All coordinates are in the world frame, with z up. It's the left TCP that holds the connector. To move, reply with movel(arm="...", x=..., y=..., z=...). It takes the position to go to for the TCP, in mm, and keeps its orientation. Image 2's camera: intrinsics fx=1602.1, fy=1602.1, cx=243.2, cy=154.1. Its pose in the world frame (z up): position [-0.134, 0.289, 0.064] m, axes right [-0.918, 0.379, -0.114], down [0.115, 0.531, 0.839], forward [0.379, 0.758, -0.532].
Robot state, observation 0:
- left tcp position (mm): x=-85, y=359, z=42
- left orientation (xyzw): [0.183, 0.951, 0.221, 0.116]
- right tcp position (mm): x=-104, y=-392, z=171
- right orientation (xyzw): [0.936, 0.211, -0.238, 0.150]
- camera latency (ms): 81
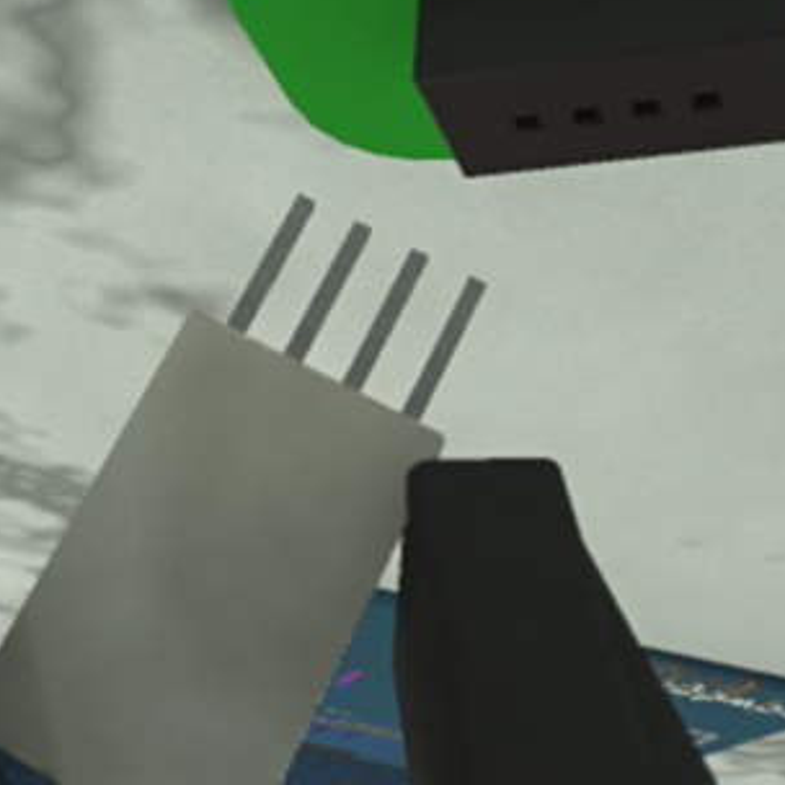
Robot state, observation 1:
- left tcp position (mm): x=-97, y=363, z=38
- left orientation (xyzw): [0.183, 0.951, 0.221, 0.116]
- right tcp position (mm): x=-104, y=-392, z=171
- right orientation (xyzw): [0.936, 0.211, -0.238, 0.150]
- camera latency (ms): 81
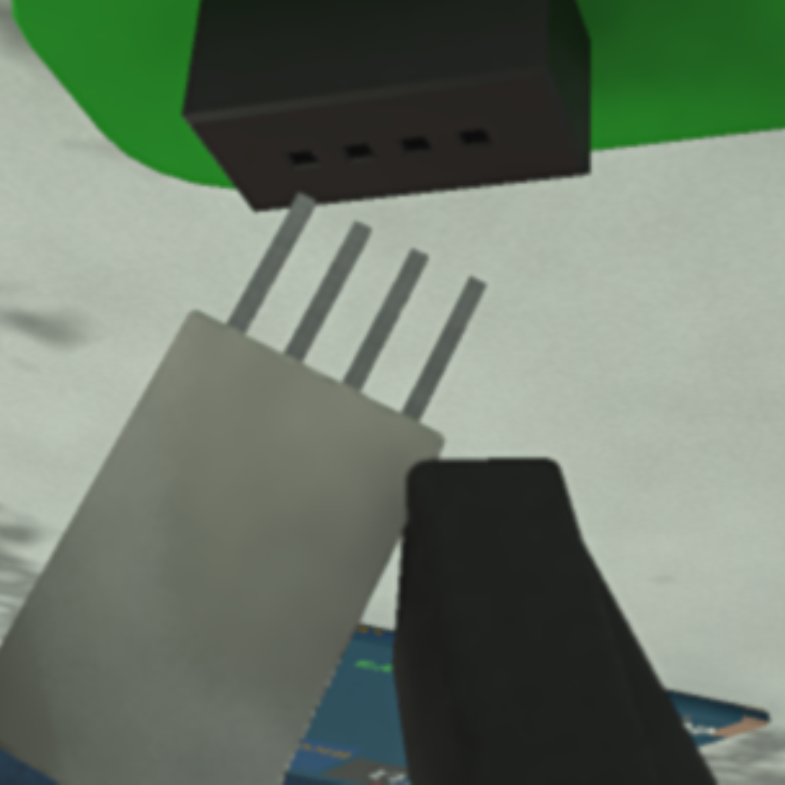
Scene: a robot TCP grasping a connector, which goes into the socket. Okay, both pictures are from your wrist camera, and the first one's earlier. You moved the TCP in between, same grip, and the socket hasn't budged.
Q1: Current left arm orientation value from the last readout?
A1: [0.183, 0.951, 0.221, 0.116]

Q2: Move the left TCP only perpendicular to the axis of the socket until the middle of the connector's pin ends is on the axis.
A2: movel(arm="left", x=-96, y=364, z=38)

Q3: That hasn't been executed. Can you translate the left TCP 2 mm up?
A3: movel(arm="left", x=-97, y=363, z=40)

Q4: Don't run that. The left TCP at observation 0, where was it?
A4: x=-85, y=359, z=42
